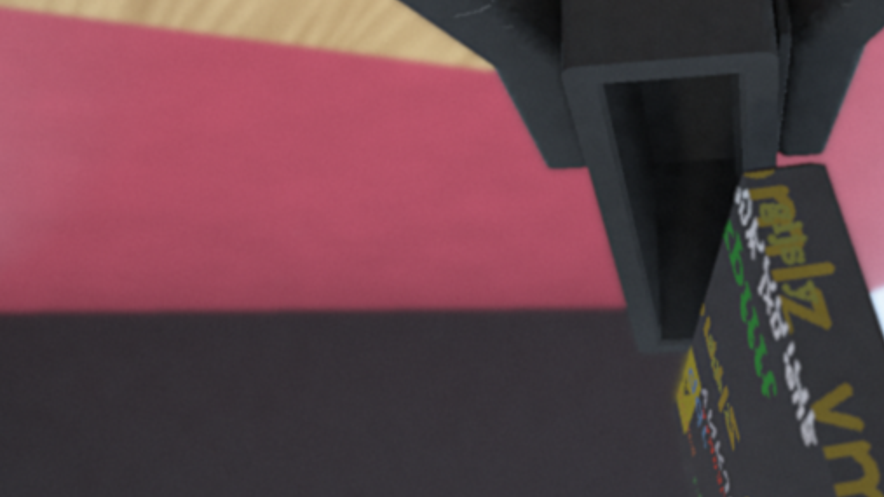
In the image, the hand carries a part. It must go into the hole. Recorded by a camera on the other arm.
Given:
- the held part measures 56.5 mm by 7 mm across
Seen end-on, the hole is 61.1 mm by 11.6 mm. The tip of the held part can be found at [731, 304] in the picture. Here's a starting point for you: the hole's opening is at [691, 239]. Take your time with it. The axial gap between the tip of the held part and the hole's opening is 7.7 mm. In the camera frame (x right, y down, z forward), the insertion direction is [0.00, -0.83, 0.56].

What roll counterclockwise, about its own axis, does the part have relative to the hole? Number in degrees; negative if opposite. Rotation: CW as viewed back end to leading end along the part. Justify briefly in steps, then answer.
Across its leading end, its midline runs from [706, 308] to [756, 300]
Matched to the hole, that would run from [705, 309] to [756, 298]
So it's rolled about 10° clockwise
Answer: -10
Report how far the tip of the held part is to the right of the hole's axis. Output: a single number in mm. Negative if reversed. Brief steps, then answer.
Leading end at [731, 304], hole at [691, 239]
Gap along the axis ≈ 7.7 mm
Pushed straight in, it lands at [725, 235]
Its miss has a component of 34.2 px right
Scale that way ≈ 9.43 px/mm
Offset = 34.2 / 9.43 = 3.6 mm
Answer: 3.6
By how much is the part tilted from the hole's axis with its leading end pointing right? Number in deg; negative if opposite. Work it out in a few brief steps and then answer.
Leading end at [731, 304]
10 mm back along its center line: [756, 399]
If it were straight, that would be at [738, 401]
The difference has a component of 17.8 px right
At about 10.37 px/mm, that's 17.8 / 10.37 = 1.7 mm
Its back end leans asin(1.7 / 10) = 10° that way, so its leading end points left
Answer: -10
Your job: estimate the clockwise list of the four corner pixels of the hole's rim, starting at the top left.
[602, 86], [739, 76], [750, 339], [661, 344]
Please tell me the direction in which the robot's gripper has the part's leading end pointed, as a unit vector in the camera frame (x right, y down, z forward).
[-0.17, -0.80, 0.57]
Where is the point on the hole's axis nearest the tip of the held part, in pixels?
[695, 307]
